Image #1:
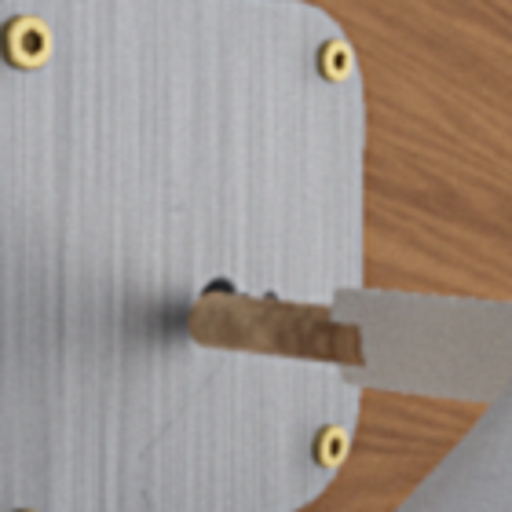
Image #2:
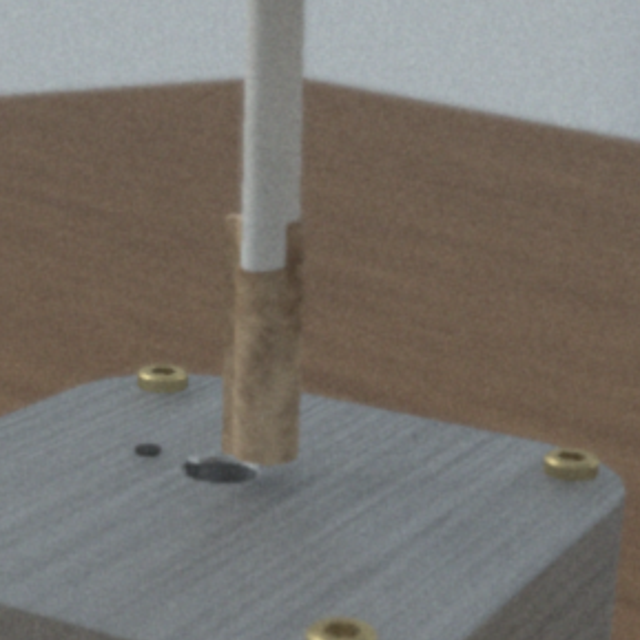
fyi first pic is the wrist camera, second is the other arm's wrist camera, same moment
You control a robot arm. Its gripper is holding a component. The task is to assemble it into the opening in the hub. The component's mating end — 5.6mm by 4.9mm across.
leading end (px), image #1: (206, 319)
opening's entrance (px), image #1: (219, 309)
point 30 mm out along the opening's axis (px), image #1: (501, 338)
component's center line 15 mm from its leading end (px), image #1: (347, 336)
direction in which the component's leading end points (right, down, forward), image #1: [-0.90, -0.04, 0.44]
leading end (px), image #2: (266, 455)
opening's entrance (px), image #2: (222, 469)
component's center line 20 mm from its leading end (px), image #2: (272, 187)
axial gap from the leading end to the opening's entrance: 2 mm
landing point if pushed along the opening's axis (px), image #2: (265, 477)
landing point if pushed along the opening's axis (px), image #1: (192, 318)
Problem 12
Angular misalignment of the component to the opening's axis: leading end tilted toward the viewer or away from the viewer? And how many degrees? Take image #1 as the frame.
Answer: 2° toward
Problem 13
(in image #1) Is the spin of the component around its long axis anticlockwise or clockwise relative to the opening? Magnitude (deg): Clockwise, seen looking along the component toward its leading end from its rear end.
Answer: 14° anticlockwise
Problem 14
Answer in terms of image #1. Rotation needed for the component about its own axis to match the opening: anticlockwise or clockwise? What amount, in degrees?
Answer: 14° clockwise
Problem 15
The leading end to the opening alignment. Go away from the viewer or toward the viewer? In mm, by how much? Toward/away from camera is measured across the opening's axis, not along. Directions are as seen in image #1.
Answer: 3 mm away
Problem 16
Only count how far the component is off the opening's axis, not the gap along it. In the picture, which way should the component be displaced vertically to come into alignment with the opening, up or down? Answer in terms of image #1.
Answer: Up
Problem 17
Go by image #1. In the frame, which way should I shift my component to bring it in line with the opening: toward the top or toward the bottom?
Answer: top
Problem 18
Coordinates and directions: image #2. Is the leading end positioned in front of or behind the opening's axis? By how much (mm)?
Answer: 1 mm in front
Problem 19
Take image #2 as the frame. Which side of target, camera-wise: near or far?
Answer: Near.
